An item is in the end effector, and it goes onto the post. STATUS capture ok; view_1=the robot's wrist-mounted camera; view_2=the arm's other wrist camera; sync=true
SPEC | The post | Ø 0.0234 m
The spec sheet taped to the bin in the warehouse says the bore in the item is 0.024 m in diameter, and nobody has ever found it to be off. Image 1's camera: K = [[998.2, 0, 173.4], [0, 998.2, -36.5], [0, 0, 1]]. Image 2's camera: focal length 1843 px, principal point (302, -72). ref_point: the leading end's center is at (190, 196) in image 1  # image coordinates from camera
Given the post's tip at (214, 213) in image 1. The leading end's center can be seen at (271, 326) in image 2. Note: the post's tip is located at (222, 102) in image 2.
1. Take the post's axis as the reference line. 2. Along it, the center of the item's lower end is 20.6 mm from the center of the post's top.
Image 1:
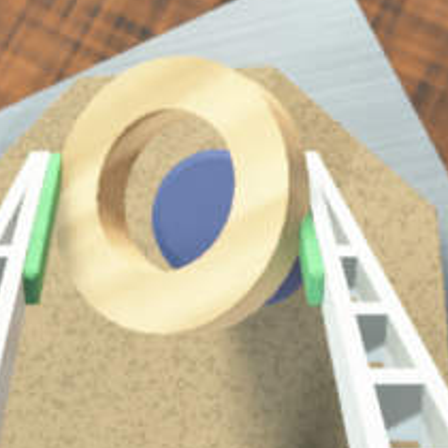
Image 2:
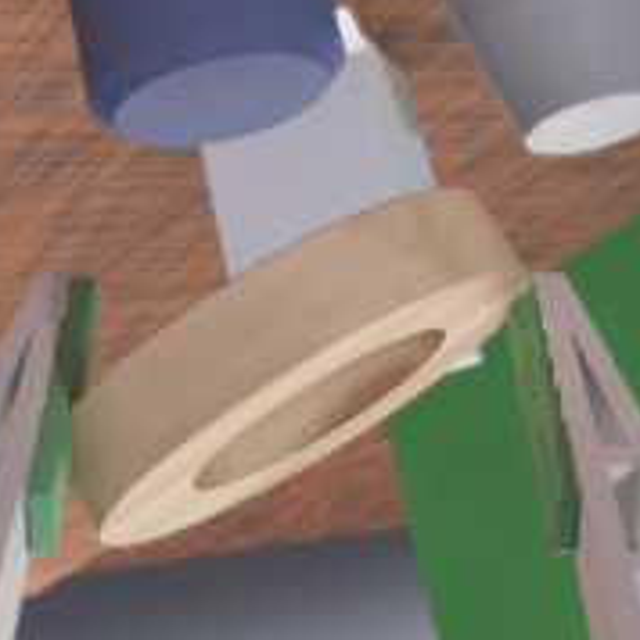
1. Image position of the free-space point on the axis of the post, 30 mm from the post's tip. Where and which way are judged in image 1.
(176, 184)
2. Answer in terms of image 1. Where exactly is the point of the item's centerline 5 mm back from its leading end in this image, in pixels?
(173, 191)
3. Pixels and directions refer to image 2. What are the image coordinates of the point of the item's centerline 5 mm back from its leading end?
(302, 377)
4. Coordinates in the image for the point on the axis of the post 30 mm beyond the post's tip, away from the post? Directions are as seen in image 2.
(296, 437)
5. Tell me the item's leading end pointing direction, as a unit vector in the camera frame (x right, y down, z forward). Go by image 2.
[-0.51, -0.77, 0.39]
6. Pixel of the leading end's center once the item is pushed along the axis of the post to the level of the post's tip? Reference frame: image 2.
(222, 101)
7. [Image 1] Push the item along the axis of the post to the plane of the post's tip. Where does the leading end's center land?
(214, 215)
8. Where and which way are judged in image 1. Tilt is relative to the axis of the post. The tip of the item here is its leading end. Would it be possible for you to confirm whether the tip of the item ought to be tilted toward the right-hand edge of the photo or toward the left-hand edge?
It ought to be tilted toward the left-hand edge.
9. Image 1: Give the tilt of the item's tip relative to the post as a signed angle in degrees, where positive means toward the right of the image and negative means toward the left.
+18°
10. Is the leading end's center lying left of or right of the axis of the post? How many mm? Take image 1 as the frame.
0 mm
